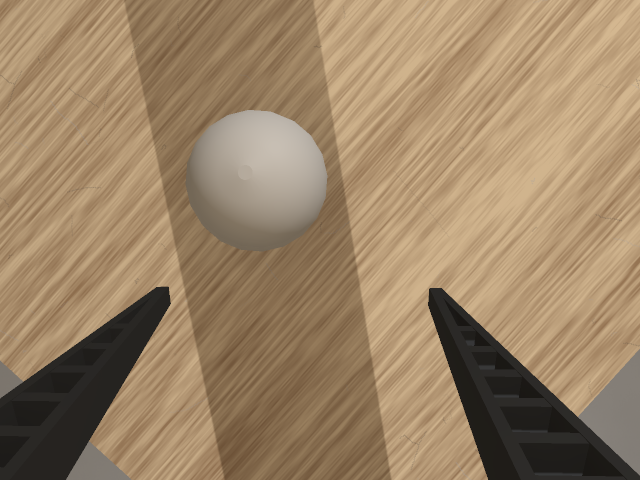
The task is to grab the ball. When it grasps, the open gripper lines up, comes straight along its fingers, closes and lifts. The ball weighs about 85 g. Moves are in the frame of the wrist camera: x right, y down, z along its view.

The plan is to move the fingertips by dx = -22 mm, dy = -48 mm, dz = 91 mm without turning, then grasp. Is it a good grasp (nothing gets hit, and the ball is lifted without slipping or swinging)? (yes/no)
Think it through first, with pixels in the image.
Open fingertips: (182, 173) and (339, 172)
Their height above the table: 28 mm
Way in: clear.
The fingers overlap it by 38 mm from their tips.
Width at the pads: 64 mm
Once gripped, the pads press on it head-on.
Weight: about 85 g
Center of mass: (257, 181)
The pads can hold that.
Answer: yes
